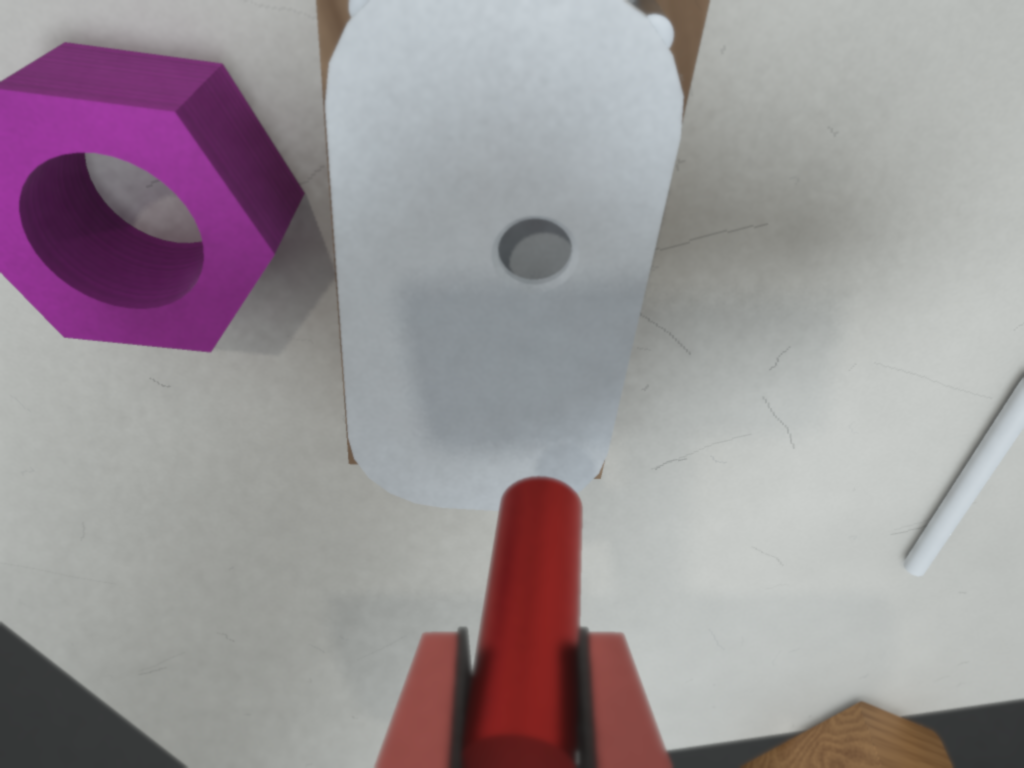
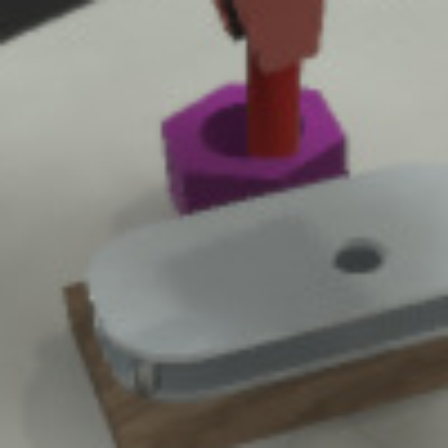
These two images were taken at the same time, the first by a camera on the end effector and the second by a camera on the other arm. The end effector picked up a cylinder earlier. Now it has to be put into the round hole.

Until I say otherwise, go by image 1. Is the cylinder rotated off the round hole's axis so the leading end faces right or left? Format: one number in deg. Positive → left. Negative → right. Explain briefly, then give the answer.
Leading end at (541, 508)
30 mm back along its center line: (519, 740)
If it were straight, that would be at (550, 764)
The difference has a component of 29.0 px left
At about 11.33 px/mm, that's 29.0 / 11.33 = 2.6 mm
Its back end leans asin(2.6 / 30) = 5° that way, so its leading end points right
Answer: -5
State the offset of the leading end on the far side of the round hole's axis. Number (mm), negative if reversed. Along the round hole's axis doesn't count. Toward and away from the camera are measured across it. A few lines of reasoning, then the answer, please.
Image 1: leading end at (541, 508), round hole at (535, 255)
Image 2: leading end at (272, 148), round hole at (358, 255)
Let g be the gap along the axis, d the offset away from image 1's camera, and s the offset to the right in image 1
s ≈ -0.5 mm
In image 1 it looks 30.2 mm out along the axis: 0.5 g + 0.87 d = 30.2
In image 2 it looks 20.8 mm out along the axis: 0.8 g - 0.27 d - 0.54 s = 20.8
Solving: g = 31.3 mm, d = 16.7 mm
Answer: 16.7
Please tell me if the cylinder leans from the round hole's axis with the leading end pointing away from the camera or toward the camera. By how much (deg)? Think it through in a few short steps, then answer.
If it were straight, the cylinder would be seen about 49° from end-on
It's seen about 41° from end-on
Its back end leans 49 - 41 = 8° toward the camera, so its leading end points away from the camera
Answer: Away, 8 degrees
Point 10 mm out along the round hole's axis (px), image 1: (536, 294)
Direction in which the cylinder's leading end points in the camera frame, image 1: [0.08, -0.52, 0.85]
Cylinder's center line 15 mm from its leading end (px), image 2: (273, 75)
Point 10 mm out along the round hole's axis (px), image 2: (356, 215)
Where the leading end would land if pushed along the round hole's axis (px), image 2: (283, 280)
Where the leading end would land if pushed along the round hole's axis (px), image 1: (535, 351)
